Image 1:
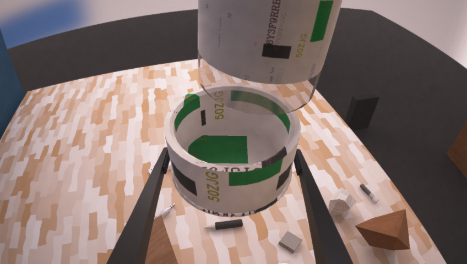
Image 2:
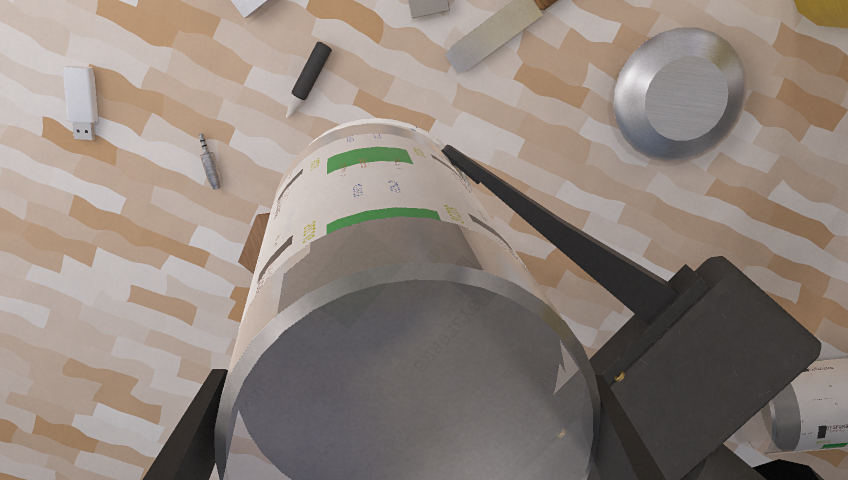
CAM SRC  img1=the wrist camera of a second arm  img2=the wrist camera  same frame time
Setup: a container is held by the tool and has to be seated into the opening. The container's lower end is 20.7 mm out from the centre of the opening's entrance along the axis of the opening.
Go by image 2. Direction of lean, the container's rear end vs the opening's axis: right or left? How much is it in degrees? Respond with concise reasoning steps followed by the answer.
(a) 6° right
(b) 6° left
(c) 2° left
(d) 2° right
Leading end at [371, 219]
50 mm back along its center line: [382, 275]
If it were straight, that would be at [362, 276]
The difference has a component of 19.7 px right
At about 3.85 px/mm, that's 19.7 / 3.85 = 5.1 mm
Its rear end leans asin(5.1 / 50) = 6° that way, so its leading end points left
So: a
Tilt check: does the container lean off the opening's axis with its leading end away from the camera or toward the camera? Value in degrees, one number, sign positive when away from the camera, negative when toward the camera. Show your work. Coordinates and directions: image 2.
Leading end at [371, 219]
50 mm back along its center line: [382, 275]
If it were straight, that would be at [362, 276]
The difference has a component of 3.1 px toward the camera
At about 3.57 px/mm, that's 3.1 / 3.57 = 0.9 mm
Its rear end leans asin(0.9 / 50) = 1° that way, so its leading end points away from the camera
So: 1
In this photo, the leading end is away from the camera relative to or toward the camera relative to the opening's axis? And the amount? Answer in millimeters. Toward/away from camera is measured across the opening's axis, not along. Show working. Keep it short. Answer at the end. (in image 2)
Image 2: leading end at [371, 219], opening at [373, 245]
Image 1: leading end at [256, 78], opening at [232, 119]
Let g be the gap along the axis, d the offset away from image 2's camera, and s the offset to the right in image 2
s ≈ -2.0 mm
In image 2 it looks -8.3 mm out along the axis: 0.33 g + 0.94 d + 0.01 s = -8.3
In image 1 it looks 22.3 mm out along the axis: 0.78 g - 0.32 d - 0.54 s = 22.3
Solving: g = 20.6 mm, d = -16.0 mm
So: toward, 16.0 mm
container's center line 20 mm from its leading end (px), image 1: [261, 45]
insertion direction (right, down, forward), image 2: [-0.03, -0.33, 0.94]
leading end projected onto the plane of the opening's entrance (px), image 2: [374, 202]
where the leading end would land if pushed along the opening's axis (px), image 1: [254, 108]
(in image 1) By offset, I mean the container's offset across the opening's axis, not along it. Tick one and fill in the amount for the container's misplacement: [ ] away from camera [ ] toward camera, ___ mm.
Away from camera, 10.6 mm
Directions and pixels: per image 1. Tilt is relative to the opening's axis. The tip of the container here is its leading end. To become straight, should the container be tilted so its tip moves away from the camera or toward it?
It should be tilted so its tip moves toward the camera.
